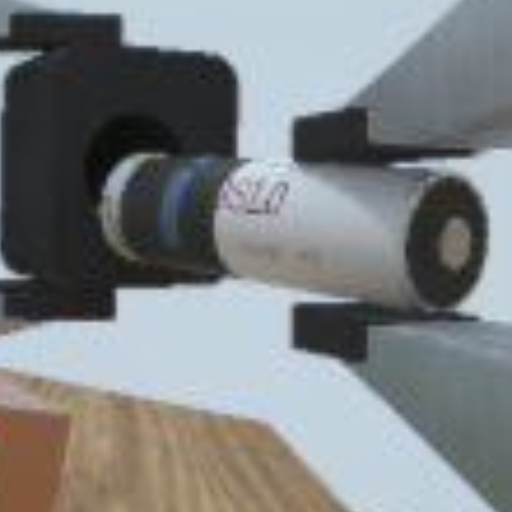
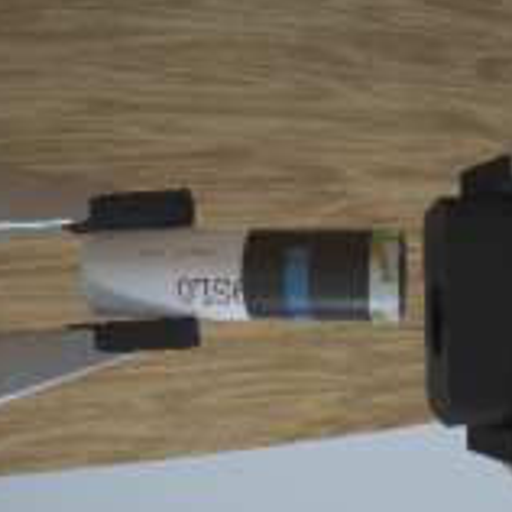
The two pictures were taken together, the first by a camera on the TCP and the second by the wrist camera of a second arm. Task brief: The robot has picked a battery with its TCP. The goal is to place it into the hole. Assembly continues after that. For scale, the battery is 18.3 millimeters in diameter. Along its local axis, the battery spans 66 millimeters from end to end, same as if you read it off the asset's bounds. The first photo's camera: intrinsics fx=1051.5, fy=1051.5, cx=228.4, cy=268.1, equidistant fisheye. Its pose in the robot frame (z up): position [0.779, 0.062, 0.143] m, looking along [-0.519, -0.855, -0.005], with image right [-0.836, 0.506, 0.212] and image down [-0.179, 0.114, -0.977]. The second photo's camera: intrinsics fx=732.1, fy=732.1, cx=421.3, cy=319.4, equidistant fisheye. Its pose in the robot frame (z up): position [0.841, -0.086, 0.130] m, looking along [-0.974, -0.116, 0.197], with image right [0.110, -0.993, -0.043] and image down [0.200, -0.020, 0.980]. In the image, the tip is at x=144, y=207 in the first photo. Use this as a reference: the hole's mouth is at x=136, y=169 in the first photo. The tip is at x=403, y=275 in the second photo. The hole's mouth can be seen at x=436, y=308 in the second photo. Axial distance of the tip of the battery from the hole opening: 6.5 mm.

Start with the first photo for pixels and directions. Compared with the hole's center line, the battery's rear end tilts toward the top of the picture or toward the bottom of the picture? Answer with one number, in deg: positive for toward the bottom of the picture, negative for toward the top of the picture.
3
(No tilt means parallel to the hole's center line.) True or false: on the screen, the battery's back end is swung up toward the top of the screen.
False
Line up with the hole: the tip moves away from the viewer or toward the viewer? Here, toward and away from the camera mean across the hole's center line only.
Away
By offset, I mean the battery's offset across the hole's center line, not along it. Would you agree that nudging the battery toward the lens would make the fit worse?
Yes
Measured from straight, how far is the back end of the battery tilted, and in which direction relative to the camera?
9°, away from the camera
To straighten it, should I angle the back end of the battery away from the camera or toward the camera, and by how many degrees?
Toward the camera, 9 degrees
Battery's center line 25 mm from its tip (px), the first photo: x=240, y=218
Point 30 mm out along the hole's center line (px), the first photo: x=223, y=167
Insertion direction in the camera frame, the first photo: [-0.52, -0.07, 0.85]
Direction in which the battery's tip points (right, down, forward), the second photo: [1.00, 0.02, -0.05]
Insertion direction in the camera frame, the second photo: [0.99, -0.03, 0.11]
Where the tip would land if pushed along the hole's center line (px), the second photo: x=436, y=275
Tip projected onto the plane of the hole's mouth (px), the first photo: x=128, y=207
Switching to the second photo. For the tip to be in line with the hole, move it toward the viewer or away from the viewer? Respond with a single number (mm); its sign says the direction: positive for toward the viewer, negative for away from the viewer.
-1.3
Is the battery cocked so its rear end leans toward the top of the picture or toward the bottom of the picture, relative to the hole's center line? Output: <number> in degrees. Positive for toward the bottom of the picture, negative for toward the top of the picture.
-2
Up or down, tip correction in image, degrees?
Up 2°
